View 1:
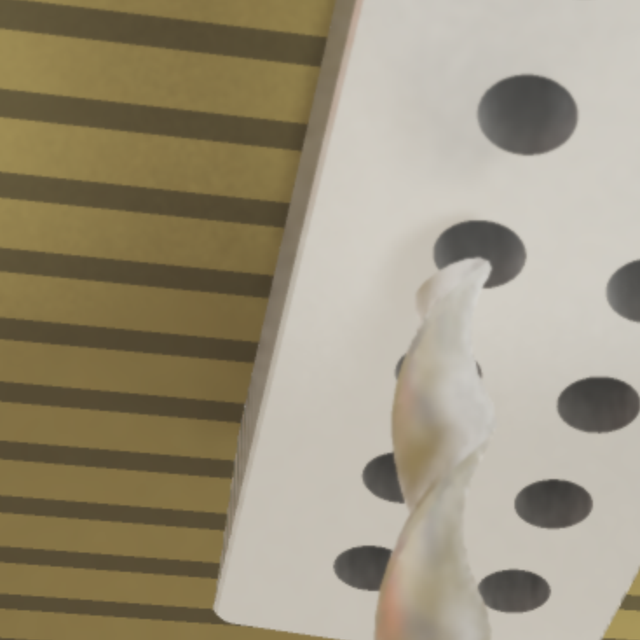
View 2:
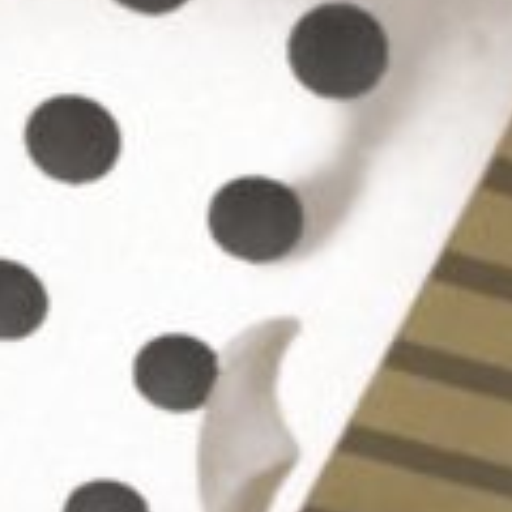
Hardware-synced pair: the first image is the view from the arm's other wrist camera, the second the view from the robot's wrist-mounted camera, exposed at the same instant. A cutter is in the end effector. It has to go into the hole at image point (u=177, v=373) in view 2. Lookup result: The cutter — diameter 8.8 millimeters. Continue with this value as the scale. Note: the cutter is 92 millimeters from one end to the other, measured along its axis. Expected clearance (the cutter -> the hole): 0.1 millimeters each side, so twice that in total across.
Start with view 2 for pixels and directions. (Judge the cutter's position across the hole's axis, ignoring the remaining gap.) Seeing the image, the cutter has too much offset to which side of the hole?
The right
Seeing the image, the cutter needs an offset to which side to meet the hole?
The left
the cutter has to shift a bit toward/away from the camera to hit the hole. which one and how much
away, 10.3 mm
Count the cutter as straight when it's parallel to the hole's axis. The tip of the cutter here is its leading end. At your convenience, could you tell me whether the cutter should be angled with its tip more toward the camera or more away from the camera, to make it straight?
Away
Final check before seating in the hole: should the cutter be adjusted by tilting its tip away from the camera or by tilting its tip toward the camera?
It should be adjusted by tilting its tip 2° away from the camera.
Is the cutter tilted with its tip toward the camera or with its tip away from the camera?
It's tilted 2° with its tip toward the camera.
